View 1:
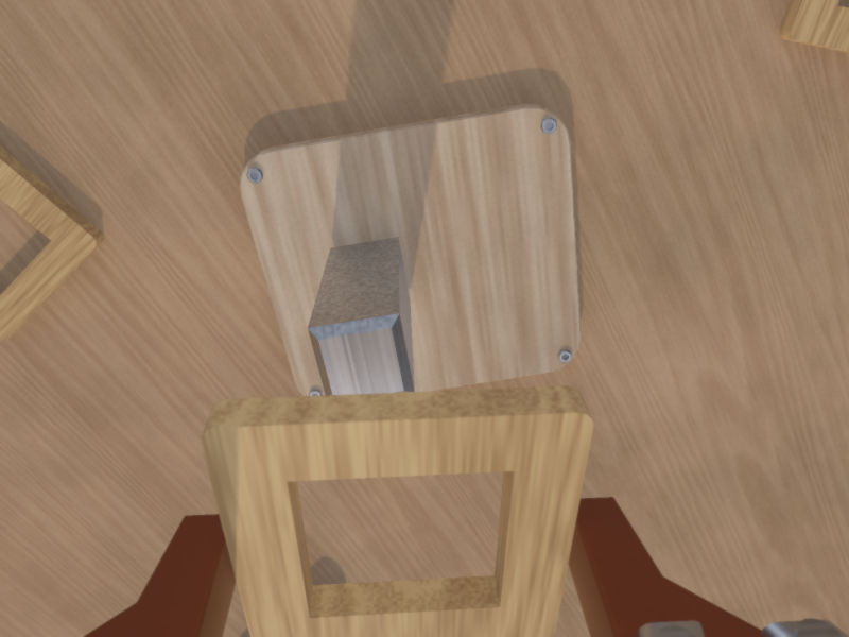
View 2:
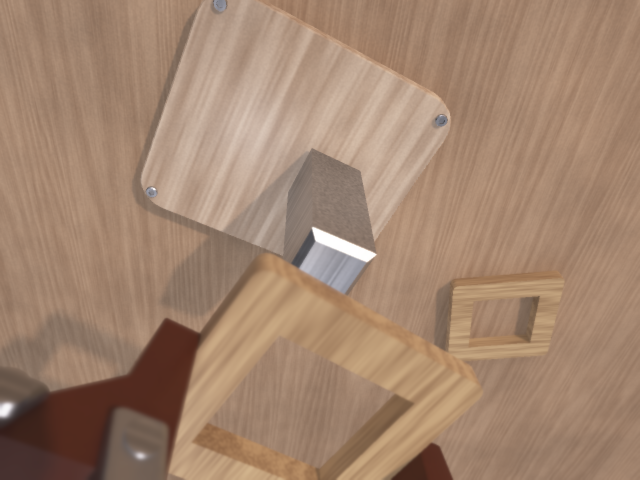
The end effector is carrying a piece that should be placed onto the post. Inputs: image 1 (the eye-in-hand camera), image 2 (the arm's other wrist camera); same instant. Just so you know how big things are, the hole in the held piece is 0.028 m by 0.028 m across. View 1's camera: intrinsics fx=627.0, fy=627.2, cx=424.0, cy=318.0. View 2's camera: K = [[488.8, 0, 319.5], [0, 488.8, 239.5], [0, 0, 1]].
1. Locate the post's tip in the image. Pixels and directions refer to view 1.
(362, 365)

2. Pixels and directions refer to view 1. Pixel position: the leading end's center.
(402, 518)

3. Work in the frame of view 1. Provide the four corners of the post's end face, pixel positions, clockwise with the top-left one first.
(318, 339), (391, 328), (404, 390), (334, 401)

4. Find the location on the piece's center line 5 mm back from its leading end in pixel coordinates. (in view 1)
(403, 547)

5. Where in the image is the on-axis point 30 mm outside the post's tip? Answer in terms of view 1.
(353, 457)

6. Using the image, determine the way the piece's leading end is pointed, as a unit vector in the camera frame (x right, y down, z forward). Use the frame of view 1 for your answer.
[-0.06, -0.53, 0.85]

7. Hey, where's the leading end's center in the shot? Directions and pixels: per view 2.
(301, 399)

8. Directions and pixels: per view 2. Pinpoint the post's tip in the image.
(328, 271)

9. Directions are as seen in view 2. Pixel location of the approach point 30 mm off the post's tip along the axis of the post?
(332, 358)

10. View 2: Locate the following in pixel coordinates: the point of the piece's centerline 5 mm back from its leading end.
(302, 421)

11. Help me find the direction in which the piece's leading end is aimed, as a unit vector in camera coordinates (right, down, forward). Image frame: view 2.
[-0.07, -0.47, 0.88]

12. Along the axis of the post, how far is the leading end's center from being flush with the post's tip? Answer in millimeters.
44 mm

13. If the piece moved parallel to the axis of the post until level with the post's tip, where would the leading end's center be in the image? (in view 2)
(303, 258)

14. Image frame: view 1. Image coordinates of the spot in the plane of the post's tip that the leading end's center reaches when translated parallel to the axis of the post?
(400, 365)

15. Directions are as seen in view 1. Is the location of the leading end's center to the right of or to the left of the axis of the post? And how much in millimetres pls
right, 8 mm

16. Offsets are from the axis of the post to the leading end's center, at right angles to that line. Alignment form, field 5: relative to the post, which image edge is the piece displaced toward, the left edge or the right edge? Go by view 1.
Right edge

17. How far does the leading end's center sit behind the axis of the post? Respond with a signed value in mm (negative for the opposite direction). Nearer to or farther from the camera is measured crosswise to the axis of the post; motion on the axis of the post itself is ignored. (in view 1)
-1

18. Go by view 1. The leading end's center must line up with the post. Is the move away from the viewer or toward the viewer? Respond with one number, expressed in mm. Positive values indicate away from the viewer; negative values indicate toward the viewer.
+1

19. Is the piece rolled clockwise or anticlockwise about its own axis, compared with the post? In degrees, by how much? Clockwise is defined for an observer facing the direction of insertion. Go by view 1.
clockwise, 9°

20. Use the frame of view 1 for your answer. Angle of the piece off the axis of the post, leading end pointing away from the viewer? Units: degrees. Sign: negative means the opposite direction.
-6

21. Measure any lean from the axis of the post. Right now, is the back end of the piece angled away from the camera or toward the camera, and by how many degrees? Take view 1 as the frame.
Away from the camera, 6 degrees

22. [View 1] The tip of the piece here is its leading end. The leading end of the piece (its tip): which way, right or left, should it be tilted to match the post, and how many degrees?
Right, 2°

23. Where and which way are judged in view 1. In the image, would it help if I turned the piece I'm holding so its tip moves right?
Yes
